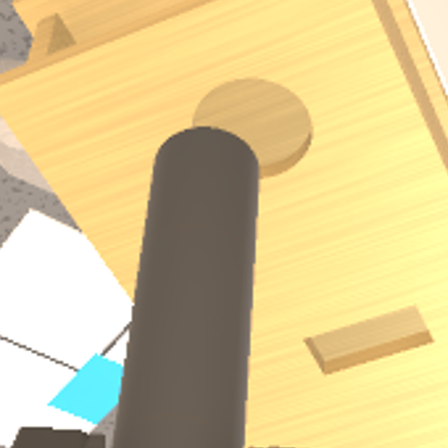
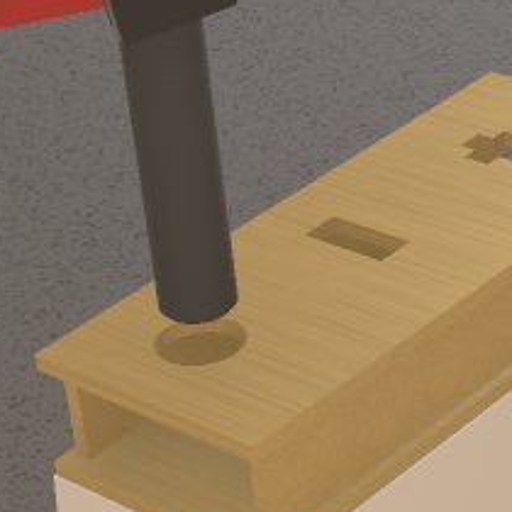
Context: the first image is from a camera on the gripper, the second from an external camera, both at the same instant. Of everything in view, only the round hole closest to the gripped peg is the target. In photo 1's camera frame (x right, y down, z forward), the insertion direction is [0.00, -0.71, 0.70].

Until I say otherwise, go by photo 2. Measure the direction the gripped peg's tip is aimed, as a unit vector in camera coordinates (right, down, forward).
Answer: [0.10, 0.85, 0.52]
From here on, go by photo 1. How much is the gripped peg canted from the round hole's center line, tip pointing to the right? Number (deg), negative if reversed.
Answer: 0
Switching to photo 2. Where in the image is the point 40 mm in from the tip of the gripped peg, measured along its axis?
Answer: (167, 78)
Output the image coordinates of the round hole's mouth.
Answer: (200, 340)
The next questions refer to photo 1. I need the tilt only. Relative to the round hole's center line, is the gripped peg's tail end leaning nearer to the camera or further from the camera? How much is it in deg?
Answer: 0 degrees
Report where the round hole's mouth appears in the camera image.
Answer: (252, 130)
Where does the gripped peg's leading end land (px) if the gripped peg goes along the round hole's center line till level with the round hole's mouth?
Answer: (211, 121)
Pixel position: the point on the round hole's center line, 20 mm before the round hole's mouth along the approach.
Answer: (245, 228)
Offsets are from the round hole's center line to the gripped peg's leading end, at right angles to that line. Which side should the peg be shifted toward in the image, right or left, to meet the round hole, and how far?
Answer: Right, 5.2 mm
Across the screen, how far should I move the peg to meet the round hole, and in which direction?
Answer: 5.2 mm to the right
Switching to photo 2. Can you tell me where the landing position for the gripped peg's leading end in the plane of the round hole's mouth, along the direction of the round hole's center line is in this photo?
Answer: (205, 356)
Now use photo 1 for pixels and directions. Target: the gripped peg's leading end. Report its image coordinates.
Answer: (207, 166)
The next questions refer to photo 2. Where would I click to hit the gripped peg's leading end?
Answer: (198, 305)
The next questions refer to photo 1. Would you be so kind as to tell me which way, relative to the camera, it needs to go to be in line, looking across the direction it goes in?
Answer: Away from the camera
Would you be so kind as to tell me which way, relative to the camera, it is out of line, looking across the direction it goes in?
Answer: Toward the camera
